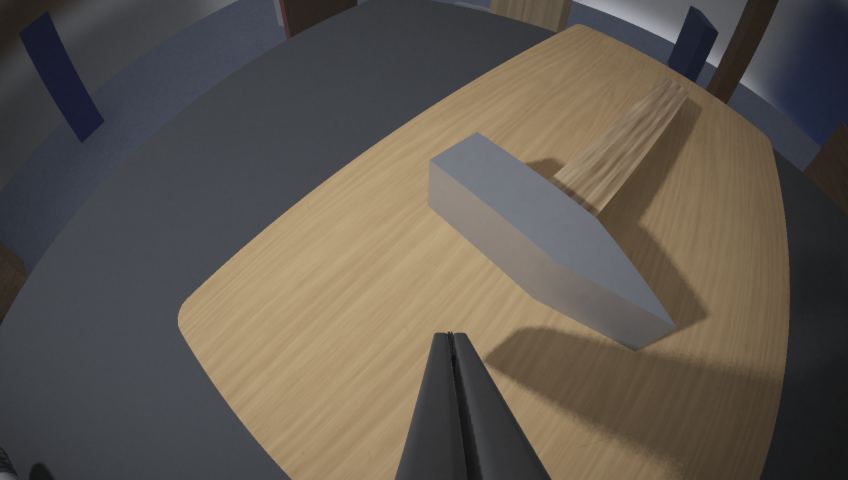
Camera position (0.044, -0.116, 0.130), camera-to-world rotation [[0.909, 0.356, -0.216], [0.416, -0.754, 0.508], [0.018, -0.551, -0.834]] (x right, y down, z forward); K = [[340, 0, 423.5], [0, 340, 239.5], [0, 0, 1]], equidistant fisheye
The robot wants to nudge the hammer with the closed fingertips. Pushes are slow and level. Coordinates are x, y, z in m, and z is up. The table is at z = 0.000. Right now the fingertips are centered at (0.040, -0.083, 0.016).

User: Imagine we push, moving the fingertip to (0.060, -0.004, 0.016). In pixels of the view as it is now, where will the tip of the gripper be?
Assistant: (552, 204)

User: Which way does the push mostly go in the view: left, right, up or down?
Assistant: up

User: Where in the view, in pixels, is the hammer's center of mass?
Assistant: (549, 214)

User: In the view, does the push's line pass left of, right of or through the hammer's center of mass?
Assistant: Through it

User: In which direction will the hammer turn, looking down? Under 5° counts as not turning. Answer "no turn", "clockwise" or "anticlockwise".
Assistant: no turn

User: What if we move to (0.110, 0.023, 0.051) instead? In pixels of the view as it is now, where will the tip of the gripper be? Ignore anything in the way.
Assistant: (680, 157)
